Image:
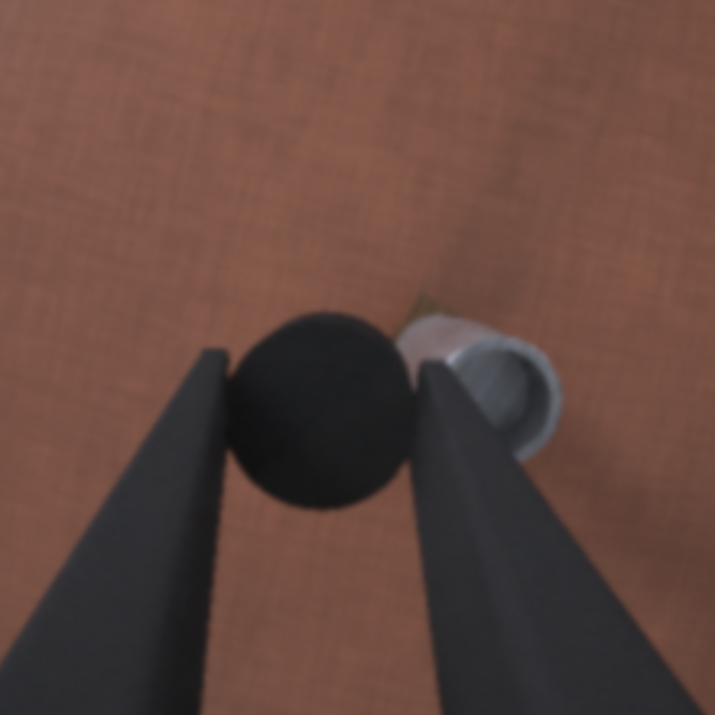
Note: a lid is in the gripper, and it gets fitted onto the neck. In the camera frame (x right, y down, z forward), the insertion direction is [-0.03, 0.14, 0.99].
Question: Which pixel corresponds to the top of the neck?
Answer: [498, 402]
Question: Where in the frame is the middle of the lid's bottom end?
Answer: [328, 394]
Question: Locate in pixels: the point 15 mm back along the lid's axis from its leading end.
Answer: [320, 414]
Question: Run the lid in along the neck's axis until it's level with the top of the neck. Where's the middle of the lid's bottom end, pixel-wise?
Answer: [328, 392]
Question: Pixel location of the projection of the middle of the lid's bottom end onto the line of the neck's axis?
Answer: [502, 405]
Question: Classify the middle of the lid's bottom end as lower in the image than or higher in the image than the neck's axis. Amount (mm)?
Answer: Higher, 2 mm
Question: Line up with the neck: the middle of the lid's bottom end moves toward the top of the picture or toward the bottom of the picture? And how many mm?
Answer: Down, 2 mm
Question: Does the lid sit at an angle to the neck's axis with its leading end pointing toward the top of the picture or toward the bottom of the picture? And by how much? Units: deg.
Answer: Up, 4°
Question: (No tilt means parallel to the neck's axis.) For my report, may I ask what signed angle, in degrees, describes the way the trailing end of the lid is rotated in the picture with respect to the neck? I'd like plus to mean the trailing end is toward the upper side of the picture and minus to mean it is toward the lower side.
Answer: -4°
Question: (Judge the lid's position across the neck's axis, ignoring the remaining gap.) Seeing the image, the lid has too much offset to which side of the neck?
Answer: The left
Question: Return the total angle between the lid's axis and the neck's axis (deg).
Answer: 4°
